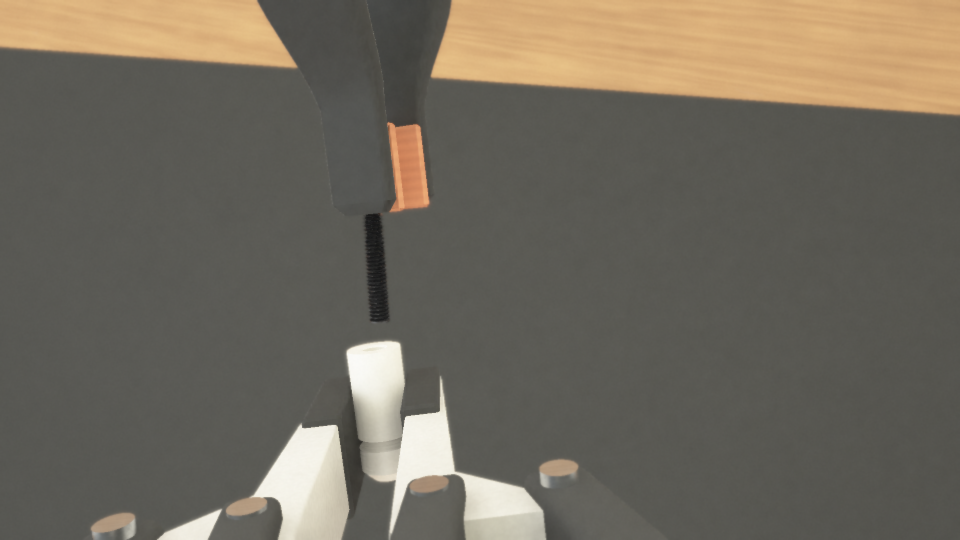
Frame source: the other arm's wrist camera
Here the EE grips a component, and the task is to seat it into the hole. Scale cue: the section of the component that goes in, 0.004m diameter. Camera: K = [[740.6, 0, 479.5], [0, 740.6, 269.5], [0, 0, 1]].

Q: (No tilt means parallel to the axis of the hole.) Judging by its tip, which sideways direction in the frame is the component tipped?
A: Left

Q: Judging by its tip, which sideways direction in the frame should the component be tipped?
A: Right

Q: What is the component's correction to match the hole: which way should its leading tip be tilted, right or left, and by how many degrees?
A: Right, 3 degrees

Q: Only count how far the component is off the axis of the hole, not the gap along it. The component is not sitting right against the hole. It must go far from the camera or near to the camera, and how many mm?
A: Near to the camera, by 3.0 mm.

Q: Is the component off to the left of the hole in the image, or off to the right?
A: It's off to the right.
